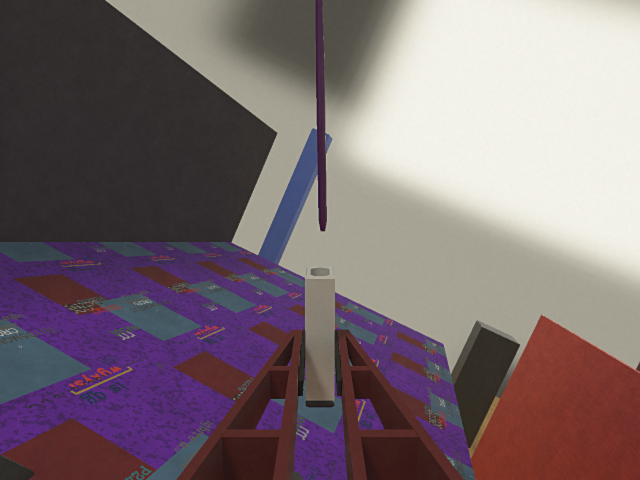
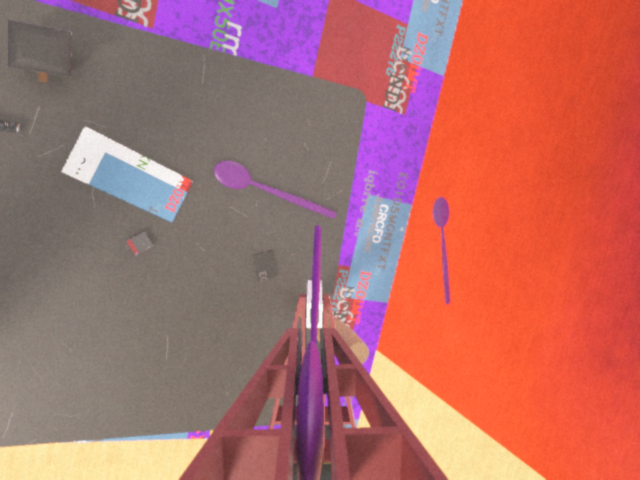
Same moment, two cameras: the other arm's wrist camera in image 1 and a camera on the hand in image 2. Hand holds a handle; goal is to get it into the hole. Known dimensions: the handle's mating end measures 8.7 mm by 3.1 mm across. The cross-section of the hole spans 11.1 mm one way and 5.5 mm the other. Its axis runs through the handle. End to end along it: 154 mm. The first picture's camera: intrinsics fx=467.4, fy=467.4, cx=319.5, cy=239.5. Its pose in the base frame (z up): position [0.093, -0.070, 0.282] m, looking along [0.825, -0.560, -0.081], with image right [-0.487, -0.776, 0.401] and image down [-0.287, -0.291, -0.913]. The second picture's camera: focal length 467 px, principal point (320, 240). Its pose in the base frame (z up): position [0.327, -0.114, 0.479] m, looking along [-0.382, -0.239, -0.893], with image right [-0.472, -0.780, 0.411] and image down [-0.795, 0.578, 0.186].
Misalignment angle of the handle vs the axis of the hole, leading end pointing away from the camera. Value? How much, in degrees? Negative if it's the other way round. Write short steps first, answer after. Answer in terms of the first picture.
If it were straight, the handle would be seen about 82° from end-on
It's seen about 78° from end-on
Its rear end leans 82 - 78 = 4° closer to the camera, so its leading end points farther from the camera
So: 4
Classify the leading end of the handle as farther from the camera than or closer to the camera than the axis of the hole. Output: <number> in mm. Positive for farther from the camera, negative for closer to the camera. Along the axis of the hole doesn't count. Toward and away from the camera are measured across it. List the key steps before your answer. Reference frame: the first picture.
The first picture: leading end at (322, 230), hole at (319, 271)
The second picture: leading end at (317, 231), hole at (314, 315)
Let g be the gap along the axis, d the offset away from the first picture's camera, and s the offset to the right in the first picture
s ≈ 0.9 mm
In the first picture it looks 16.1 mm out along the axis: 0.97 g + 0.22 d = 16.1
In the second picture it looks -41.2 mm out along the axis: 0.41 g - 0.91 d + 0.01 s = -41.2
Solving: g = 5.7 mm, d = 47.9 mm
So: 47.9
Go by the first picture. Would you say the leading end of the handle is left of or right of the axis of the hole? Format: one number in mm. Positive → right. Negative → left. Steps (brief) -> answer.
Leading end at (322, 230), hole at (319, 271)
Gap along the axis ≈ 5.5 mm
Pushed straight in, it lands at (322, 244)
Its miss has a component of 2.7 px right
Scale that way ≈ 2.96 px/mm
Offset = 2.7 / 2.96 = 0.9 mm
So: 0.9
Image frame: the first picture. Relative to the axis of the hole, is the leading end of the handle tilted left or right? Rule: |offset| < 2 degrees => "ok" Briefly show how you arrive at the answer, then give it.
Leading end at (322, 230)
50 mm back along its center line: (320, 95)
If it were straight, that would be at (322, 96)
The difference has a component of 2.3 px left
At about 2.73 px/mm, that's 2.3 / 2.73 = 0.8 mm
Its rear end leans asin(0.8 / 50) = 1° that way, so its leading end points right
So: ok
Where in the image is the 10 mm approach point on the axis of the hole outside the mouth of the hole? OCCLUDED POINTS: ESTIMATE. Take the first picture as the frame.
(319, 237)
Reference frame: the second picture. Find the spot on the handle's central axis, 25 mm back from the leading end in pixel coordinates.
(317, 248)
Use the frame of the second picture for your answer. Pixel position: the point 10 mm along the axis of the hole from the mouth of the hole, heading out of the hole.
(314, 324)
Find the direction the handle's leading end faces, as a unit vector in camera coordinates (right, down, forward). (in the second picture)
[0.01, -0.33, 0.95]
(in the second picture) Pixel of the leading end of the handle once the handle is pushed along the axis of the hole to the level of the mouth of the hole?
(317, 228)
